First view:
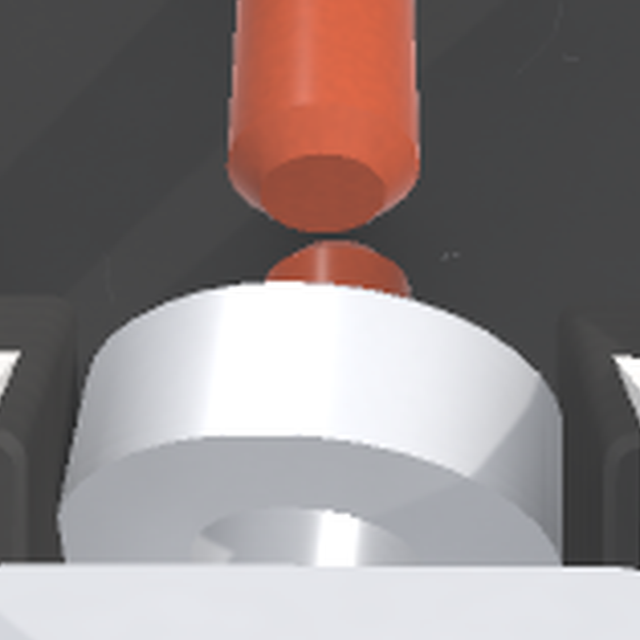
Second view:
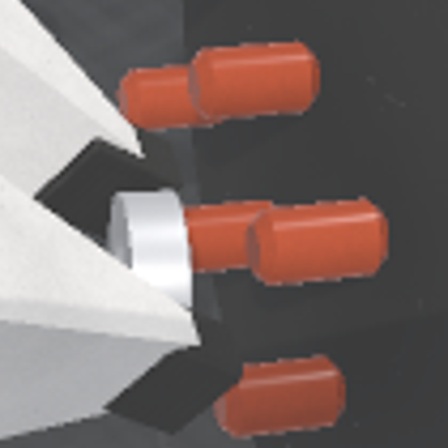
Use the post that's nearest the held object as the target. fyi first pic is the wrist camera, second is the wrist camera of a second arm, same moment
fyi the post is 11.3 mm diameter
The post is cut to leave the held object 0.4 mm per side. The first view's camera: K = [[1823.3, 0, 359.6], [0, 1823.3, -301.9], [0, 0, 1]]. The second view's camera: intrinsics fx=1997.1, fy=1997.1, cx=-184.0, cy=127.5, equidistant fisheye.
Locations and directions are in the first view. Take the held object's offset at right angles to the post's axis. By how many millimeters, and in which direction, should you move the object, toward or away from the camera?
5 mm toward the camera
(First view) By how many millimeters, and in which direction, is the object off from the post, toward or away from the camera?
5 mm away from the camera
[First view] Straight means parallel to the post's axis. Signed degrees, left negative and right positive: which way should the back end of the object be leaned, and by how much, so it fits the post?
+5°
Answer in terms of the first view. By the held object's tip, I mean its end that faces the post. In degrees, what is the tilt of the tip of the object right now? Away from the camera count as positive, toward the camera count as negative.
-2°
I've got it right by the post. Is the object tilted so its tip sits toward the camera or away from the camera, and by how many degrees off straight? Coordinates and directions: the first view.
Tip toward the camera, 2°
